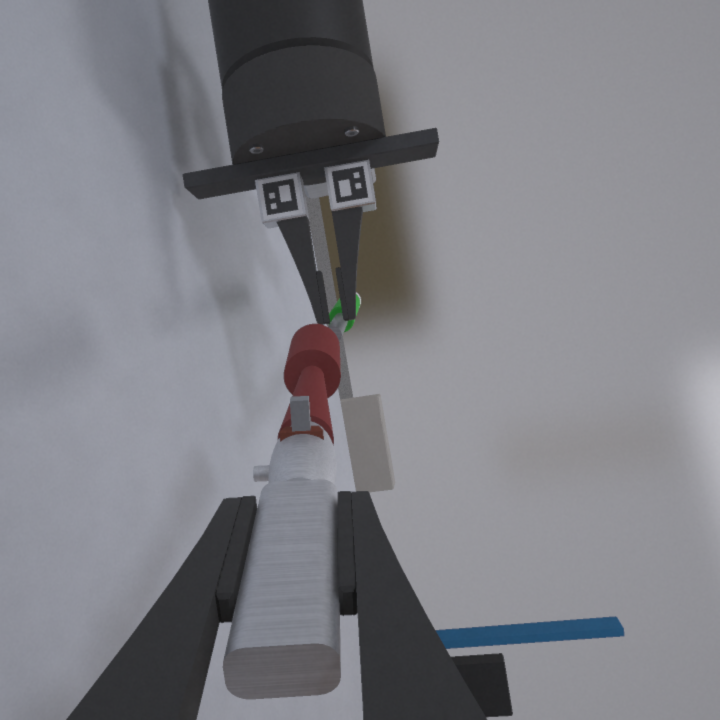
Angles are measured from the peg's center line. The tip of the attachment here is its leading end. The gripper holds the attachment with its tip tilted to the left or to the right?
The tip is tilted to the left.

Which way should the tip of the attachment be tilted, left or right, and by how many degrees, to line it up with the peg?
Right, 5 degrees

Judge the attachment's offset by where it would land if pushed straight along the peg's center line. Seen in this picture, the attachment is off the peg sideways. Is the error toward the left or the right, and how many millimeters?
Toward the left, 2.5 mm

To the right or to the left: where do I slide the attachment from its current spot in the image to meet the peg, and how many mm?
To the right, 2.5 mm

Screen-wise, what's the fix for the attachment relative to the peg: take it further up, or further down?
Take it further down on the screen.

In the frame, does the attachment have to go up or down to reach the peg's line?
It has to go down in the frame.

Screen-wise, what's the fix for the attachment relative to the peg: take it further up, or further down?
Take it further down on the screen.

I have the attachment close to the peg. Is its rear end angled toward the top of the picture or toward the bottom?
Bottom
